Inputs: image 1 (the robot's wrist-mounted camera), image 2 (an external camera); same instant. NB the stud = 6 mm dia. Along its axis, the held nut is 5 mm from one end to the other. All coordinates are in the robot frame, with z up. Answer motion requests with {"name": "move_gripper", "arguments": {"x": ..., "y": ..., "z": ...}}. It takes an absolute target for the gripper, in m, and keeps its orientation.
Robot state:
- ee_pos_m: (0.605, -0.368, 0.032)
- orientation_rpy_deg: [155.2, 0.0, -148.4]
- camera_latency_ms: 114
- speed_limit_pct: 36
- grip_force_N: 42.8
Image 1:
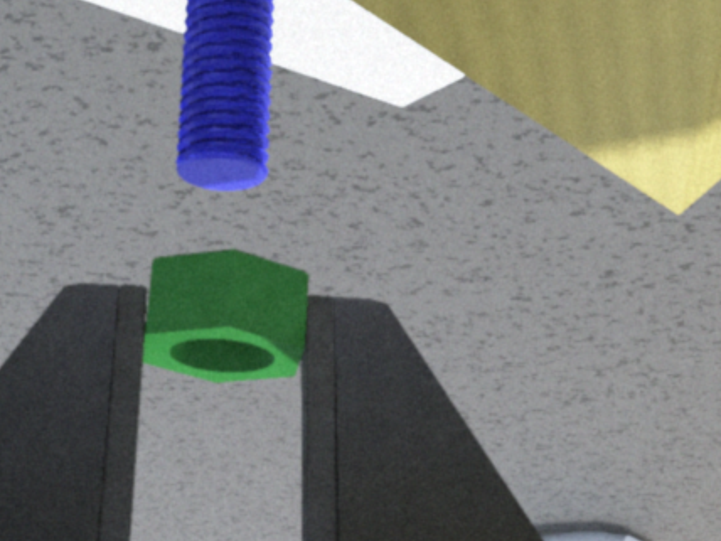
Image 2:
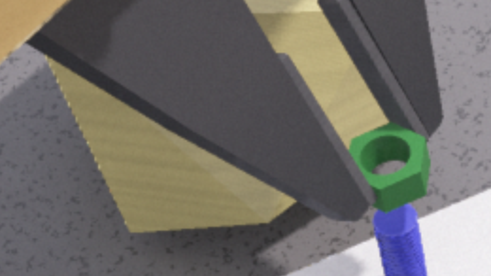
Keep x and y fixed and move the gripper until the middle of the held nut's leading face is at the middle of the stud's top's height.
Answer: {"name": "move_gripper", "arguments": {"x": 0.605, "y": -0.368, "z": 0.025}}
